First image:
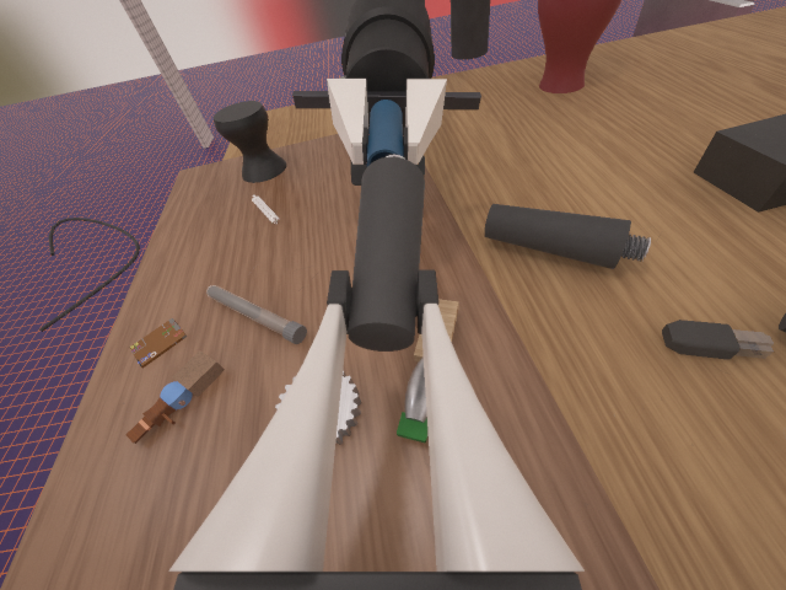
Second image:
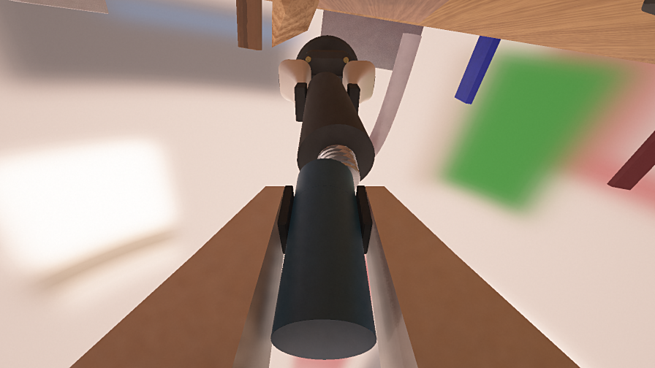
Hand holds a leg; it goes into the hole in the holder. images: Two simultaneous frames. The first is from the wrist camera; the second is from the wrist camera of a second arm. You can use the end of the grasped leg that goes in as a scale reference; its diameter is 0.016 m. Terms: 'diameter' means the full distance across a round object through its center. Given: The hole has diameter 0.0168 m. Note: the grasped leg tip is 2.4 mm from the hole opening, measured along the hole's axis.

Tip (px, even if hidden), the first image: [394, 166]
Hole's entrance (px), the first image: [385, 166]
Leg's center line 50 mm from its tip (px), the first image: [388, 239]
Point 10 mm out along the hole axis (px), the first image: [385, 178]
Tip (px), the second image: [339, 181]
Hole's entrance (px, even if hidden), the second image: [325, 182]
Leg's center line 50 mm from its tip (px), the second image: [330, 121]
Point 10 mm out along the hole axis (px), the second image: [325, 166]
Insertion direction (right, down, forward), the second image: [-0.01, 0.62, -0.79]
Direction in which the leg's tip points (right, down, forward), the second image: [0.05, 0.64, -0.76]
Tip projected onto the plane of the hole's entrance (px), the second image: [339, 185]
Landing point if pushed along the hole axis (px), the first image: [394, 164]
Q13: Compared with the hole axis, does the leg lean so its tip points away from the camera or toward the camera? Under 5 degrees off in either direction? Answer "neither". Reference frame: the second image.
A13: neither
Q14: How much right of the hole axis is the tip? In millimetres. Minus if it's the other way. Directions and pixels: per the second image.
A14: 5
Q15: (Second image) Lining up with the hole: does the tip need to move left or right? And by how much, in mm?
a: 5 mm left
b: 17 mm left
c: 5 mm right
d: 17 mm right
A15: a
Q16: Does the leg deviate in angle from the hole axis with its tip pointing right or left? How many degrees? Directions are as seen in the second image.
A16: Right, 3 degrees
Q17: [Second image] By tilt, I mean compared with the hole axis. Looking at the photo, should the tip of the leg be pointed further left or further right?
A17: It should be pointed further left.
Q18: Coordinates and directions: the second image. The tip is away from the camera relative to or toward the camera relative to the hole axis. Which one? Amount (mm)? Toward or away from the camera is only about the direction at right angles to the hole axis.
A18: Away, 2 mm
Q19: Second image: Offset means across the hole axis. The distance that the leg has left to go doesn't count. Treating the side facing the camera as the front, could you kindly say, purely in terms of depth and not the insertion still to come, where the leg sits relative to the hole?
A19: Behind it
